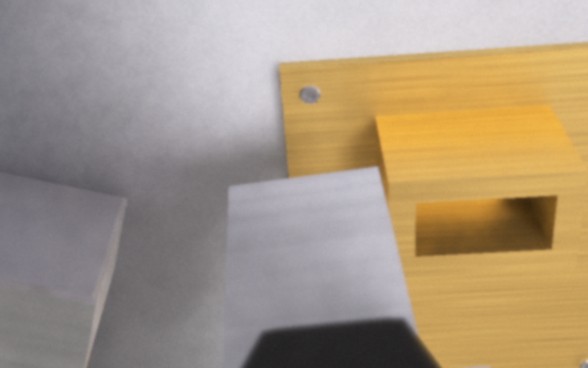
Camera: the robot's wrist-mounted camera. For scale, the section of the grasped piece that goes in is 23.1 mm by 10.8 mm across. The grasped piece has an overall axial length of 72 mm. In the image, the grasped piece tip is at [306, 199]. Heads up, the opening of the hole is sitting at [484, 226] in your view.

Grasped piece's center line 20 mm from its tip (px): [315, 287]
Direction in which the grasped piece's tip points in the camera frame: [-0.02, -0.52, 0.85]
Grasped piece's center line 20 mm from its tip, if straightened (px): [309, 283]
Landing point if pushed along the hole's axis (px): [305, 170]
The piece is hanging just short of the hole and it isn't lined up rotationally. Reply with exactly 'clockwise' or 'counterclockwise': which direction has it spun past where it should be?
counterclockwise
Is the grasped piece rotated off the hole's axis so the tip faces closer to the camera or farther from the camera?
Closer
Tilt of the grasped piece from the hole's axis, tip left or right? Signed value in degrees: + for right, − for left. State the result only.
-1.7
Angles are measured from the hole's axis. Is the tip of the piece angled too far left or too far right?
Too far left
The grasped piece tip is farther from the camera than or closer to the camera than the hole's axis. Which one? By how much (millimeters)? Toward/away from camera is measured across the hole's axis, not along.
Closer, 18.5 mm
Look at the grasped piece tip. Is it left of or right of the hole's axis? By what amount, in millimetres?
Left, 27.8 mm
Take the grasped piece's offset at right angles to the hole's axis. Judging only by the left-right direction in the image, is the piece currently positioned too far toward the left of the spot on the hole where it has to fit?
Yes
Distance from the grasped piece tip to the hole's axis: 33.4 mm
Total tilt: 3.2°
